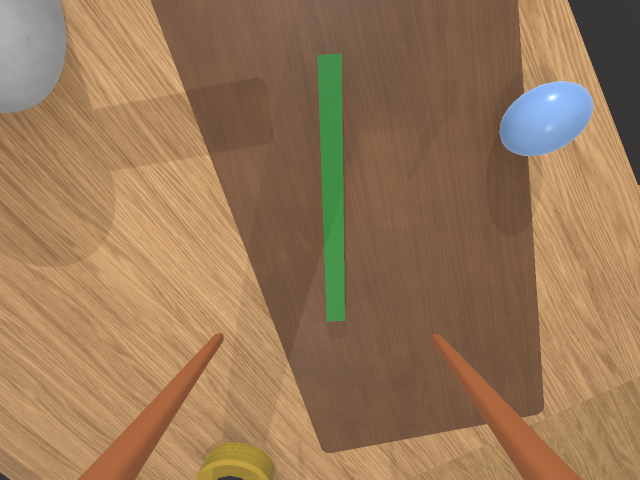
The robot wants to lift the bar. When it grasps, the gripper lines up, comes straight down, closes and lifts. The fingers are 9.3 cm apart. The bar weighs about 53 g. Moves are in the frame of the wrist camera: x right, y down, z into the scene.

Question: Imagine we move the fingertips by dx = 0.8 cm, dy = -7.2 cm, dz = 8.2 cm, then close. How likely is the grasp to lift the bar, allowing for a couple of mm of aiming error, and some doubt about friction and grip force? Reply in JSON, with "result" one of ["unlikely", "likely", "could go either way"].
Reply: {"result": "likely"}

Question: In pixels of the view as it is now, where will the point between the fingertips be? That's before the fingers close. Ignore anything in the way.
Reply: (333, 205)

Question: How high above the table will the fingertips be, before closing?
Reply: 1.4 cm

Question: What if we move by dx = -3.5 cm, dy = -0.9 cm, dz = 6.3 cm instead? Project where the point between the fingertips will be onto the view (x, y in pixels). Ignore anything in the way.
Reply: (275, 286)

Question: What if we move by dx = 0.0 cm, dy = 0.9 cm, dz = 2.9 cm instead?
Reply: (324, 330)

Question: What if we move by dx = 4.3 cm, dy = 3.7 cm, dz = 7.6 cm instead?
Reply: (377, 342)

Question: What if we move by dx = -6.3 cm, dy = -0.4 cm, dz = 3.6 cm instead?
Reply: (221, 304)
